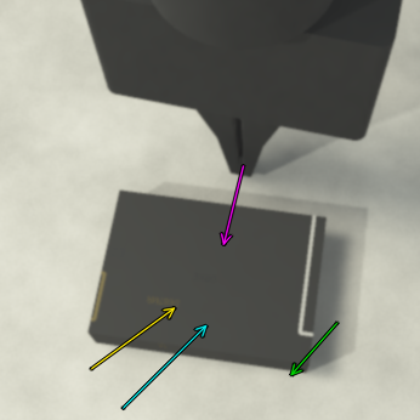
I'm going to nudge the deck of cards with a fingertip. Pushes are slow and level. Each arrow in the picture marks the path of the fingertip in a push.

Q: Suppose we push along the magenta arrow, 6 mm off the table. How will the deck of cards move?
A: It slides along with almost no turn.
